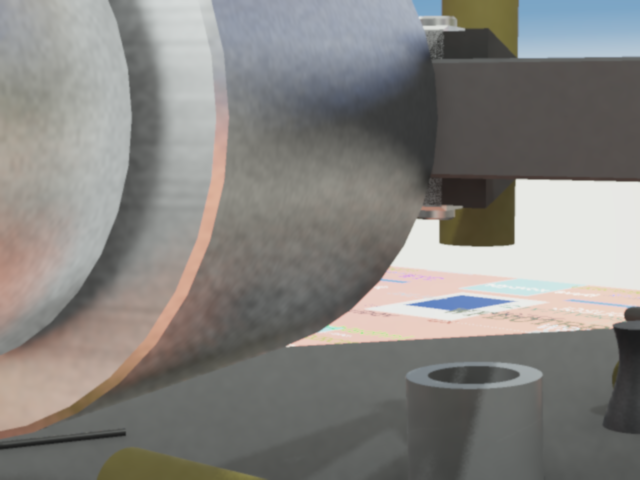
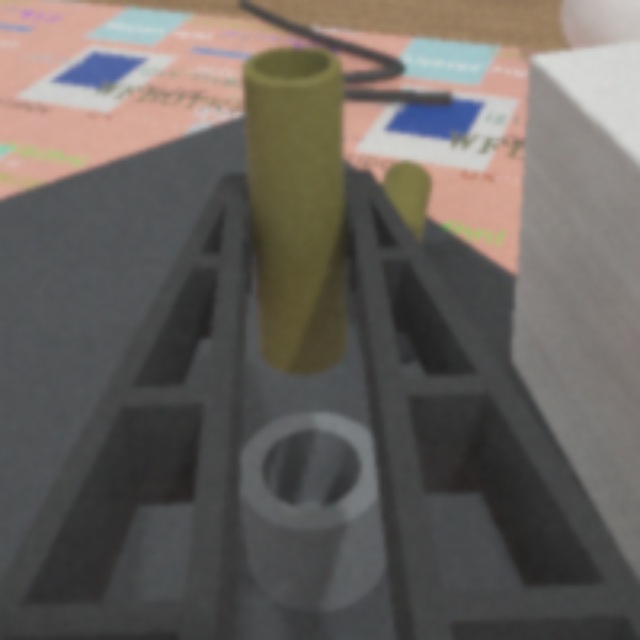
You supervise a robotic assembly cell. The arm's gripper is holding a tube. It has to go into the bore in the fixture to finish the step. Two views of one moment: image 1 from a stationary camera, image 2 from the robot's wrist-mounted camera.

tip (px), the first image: (476, 243)
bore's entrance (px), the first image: (473, 374)
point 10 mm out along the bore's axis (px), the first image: (472, 328)
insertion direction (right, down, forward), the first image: [0.03, 0.99, 0.10]
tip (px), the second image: (303, 345)
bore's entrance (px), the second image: (311, 467)
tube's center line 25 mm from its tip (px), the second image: (298, 233)
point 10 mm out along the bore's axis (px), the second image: (308, 430)
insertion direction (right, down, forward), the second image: [0.07, 0.88, 0.47]
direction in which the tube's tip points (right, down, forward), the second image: [0.04, 0.89, 0.45]
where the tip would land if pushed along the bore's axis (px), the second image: (311, 453)
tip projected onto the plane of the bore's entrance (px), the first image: (479, 371)
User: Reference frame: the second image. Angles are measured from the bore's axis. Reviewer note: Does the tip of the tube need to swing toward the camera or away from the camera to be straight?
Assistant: The tip needs to swing 2° away from the camera.
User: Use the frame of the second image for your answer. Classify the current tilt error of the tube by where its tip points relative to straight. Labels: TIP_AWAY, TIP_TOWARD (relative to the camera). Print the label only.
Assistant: TIP_TOWARD
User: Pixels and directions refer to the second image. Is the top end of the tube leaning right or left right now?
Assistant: Right
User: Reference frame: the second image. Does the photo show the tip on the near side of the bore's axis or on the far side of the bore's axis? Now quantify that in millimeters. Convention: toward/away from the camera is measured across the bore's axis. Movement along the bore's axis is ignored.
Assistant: 3.5 mm to the far side
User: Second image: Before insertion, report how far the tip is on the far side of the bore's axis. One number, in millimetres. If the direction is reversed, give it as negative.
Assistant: +3.5
